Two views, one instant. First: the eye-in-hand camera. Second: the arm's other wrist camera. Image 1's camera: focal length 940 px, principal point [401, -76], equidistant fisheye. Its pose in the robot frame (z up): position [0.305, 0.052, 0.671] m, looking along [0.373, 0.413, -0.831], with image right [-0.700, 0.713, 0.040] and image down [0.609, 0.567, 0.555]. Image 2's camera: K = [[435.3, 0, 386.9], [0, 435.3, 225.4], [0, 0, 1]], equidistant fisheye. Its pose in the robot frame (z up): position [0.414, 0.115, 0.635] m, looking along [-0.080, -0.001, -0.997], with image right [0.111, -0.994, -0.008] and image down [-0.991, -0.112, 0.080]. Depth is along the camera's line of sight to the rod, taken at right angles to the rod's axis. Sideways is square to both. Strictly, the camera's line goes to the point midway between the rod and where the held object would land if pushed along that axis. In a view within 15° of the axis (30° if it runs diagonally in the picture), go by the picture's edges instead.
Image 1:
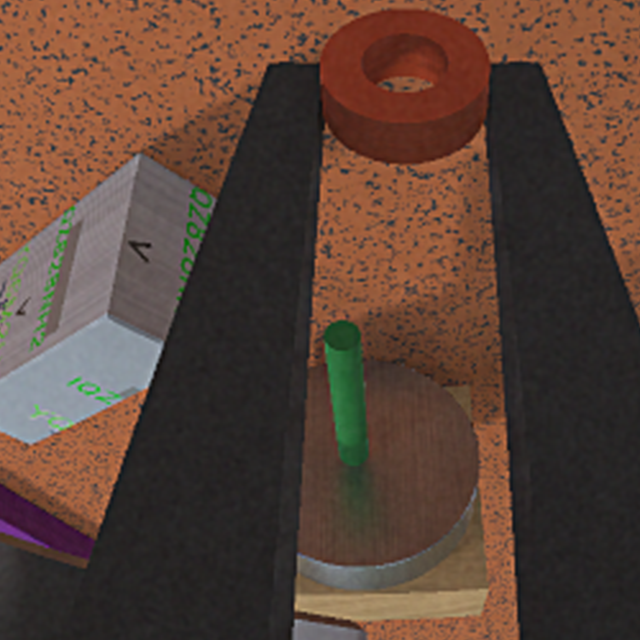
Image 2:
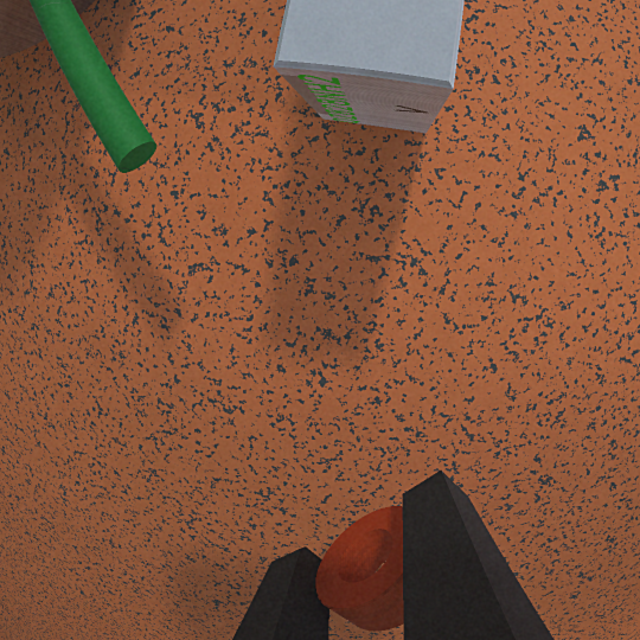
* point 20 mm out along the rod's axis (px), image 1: [336, 272]
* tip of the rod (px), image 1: [342, 335]
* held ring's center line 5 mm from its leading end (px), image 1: [404, 76]
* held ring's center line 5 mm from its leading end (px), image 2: [385, 571]
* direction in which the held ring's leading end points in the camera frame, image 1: [0.00, 0.83, 0.56]
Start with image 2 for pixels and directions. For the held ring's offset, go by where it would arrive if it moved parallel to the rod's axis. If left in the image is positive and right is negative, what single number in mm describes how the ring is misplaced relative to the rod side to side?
+13 mm
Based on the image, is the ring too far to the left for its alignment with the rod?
Yes
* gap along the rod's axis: 65 mm
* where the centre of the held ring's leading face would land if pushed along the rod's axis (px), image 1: [403, 365]
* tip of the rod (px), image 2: [137, 157]
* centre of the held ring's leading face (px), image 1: [404, 105]
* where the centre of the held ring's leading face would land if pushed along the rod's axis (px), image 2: [65, 207]
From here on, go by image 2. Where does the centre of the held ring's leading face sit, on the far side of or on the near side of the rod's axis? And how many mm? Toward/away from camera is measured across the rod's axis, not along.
0 mm
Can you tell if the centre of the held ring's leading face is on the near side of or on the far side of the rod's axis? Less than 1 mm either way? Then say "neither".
neither
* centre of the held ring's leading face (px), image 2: [364, 555]
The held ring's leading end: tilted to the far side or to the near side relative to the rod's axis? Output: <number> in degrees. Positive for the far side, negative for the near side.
0
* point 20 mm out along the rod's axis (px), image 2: [217, 271]
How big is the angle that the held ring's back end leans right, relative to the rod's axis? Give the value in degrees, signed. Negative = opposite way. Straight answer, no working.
0
